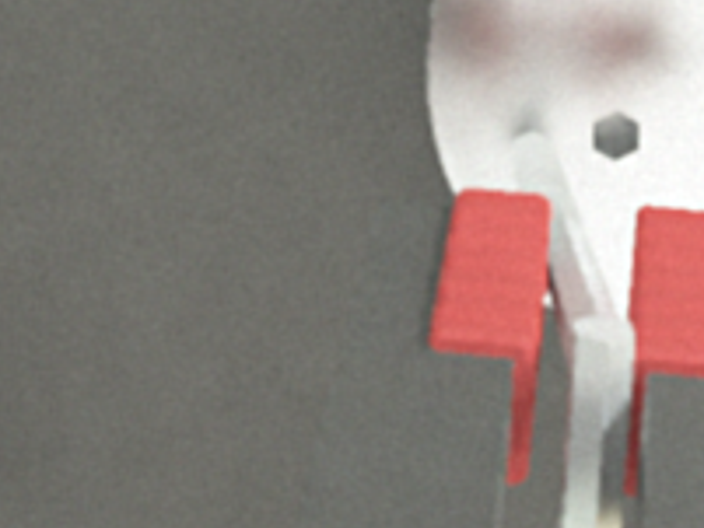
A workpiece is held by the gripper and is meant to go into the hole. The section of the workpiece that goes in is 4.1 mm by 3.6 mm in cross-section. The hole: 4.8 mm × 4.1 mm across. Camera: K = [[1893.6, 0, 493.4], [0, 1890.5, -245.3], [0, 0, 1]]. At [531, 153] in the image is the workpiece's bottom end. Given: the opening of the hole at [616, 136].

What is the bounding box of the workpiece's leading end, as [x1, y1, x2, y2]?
[510, 131, 553, 176]

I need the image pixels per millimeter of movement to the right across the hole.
11.9

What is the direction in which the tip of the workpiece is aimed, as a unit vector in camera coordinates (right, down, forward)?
[-0.08, -0.10, 0.99]

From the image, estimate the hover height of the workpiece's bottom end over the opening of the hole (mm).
1

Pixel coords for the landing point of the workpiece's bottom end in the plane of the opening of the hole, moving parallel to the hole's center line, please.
[531, 147]

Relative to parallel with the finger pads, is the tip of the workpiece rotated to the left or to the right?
left

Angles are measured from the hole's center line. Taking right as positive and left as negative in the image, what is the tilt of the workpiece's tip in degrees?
-5°

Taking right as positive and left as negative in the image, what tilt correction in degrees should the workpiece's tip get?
5°

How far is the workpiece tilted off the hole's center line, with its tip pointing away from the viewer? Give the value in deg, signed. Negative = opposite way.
2

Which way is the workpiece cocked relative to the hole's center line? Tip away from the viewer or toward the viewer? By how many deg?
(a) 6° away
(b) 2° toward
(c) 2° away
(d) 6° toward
c

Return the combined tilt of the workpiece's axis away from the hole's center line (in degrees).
5
